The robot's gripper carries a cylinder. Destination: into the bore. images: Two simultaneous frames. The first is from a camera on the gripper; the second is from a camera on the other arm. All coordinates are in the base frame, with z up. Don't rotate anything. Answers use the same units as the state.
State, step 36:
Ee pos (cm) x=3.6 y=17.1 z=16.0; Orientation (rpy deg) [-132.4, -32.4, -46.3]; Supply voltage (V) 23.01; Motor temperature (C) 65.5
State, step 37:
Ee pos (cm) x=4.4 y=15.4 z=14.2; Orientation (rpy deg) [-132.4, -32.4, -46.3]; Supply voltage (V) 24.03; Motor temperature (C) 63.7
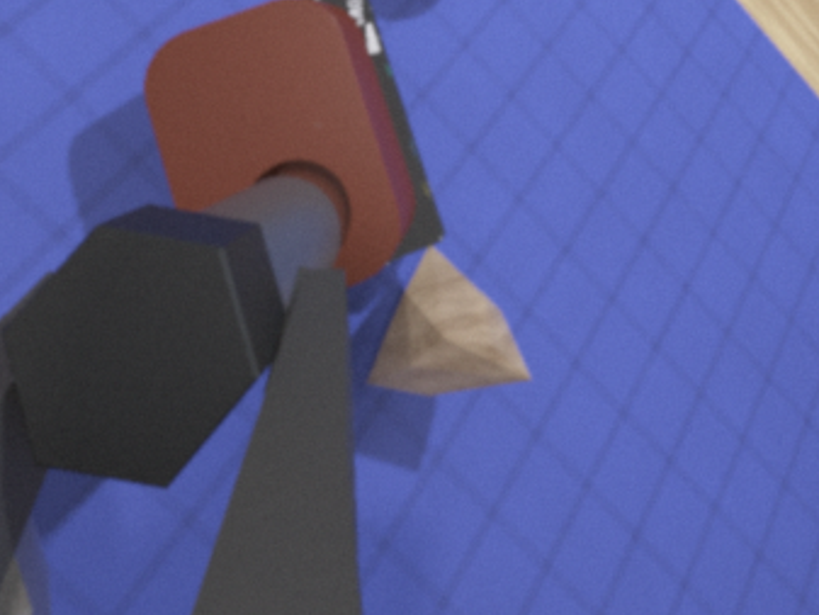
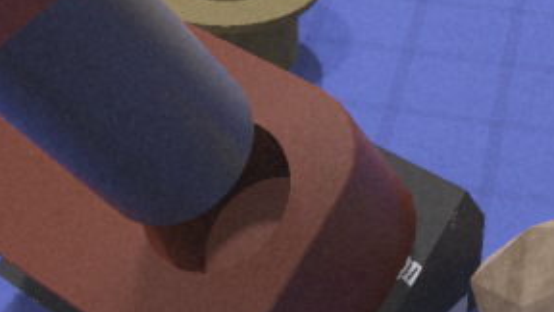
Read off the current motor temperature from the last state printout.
63.7 C
